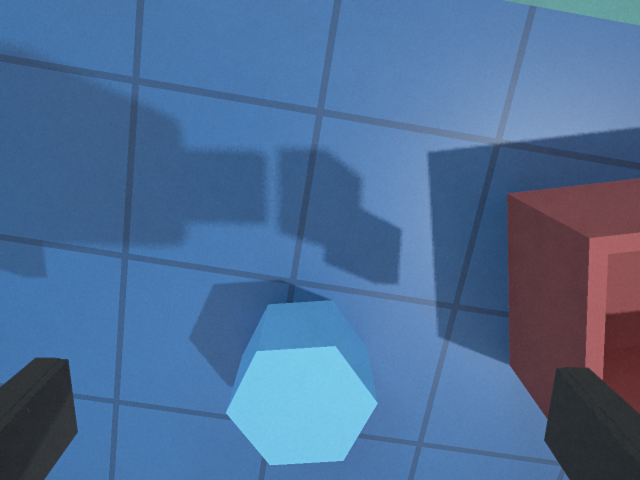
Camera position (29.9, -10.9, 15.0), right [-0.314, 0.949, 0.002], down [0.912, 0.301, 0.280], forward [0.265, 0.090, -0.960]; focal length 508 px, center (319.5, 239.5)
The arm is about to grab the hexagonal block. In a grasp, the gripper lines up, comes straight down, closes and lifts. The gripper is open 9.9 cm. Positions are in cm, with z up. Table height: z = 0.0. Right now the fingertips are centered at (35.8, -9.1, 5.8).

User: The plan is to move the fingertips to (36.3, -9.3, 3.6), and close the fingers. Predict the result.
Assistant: The fingers miss it, and close on air.
